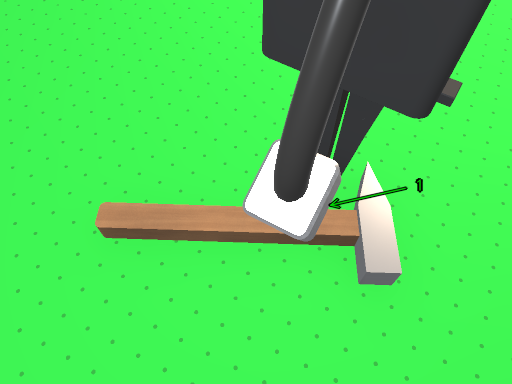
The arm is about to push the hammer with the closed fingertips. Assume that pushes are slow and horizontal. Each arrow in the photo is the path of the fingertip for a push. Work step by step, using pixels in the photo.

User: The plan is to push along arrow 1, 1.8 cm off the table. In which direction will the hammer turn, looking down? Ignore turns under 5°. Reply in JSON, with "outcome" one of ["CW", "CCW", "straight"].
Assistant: Center of mass: [354, 230]
Path: [405, 188] to [330, 205]
Looking along the push, its line passes 1.9 cm right of the center of mass.
Pushing on the right turns it counterclockwise.
Answer: {"outcome": "CCW"}
